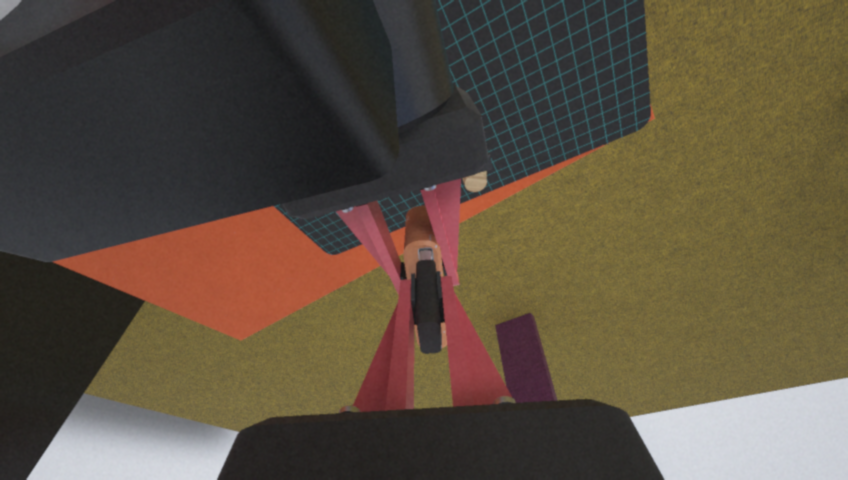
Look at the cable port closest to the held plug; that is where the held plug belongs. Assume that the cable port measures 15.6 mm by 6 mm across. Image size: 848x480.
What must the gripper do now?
It's lined up and straight, so slide it straight in.
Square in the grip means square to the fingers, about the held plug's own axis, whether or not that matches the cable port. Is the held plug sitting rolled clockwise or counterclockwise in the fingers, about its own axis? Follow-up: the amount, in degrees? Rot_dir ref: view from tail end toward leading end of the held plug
0 degrees
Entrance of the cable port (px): [426, 262]
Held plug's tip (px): [426, 263]
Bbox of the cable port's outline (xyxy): [418, 247, 434, 276]
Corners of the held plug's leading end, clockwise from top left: [419, 250], [431, 249], [433, 275], [422, 276]
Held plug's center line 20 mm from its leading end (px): [427, 291]
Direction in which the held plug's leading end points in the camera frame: [0.01, -0.52, 0.86]
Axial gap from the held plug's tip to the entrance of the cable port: 1 mm
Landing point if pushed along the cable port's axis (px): [426, 262]
